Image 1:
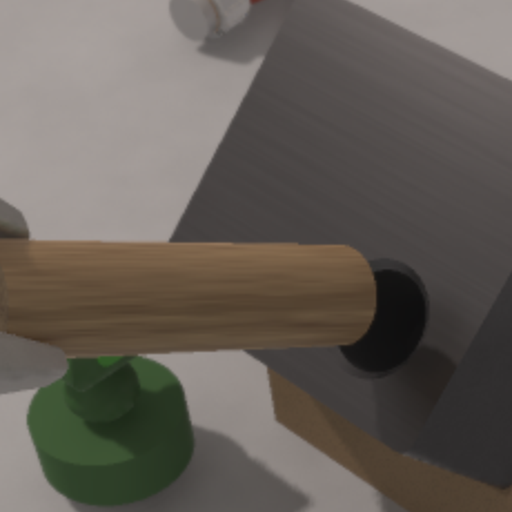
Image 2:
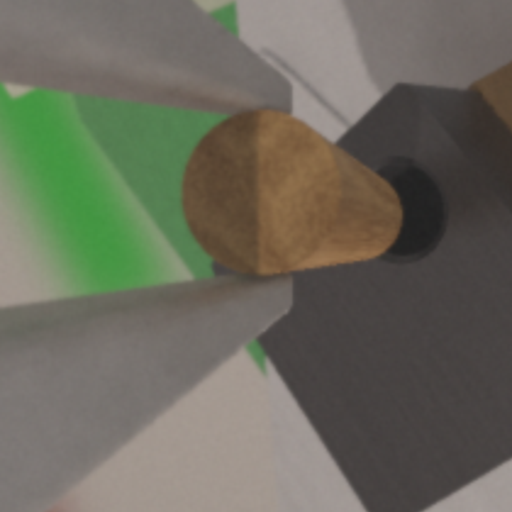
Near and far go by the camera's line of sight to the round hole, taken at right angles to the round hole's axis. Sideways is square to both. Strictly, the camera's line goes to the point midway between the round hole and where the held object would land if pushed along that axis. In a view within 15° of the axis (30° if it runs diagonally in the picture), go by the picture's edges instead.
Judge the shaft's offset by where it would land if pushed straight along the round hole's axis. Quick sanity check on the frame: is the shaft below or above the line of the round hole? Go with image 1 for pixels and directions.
Above
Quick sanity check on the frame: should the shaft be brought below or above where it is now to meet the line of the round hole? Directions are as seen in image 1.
Below
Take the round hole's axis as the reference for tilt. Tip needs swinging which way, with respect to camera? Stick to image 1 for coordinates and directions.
Away from the camera.
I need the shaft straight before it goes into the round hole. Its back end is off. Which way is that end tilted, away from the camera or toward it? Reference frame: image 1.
Away from the camera.
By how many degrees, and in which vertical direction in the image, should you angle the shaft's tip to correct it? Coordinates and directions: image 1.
20° down
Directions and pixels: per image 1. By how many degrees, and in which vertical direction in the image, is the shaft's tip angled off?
20° up
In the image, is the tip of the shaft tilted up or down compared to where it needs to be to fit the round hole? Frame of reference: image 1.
up
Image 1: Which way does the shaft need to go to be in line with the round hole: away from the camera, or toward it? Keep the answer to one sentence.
It needs to go away from the camera.
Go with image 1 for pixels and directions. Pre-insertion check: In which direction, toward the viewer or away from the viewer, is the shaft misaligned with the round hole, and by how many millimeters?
Toward the viewer, 1.7 mm
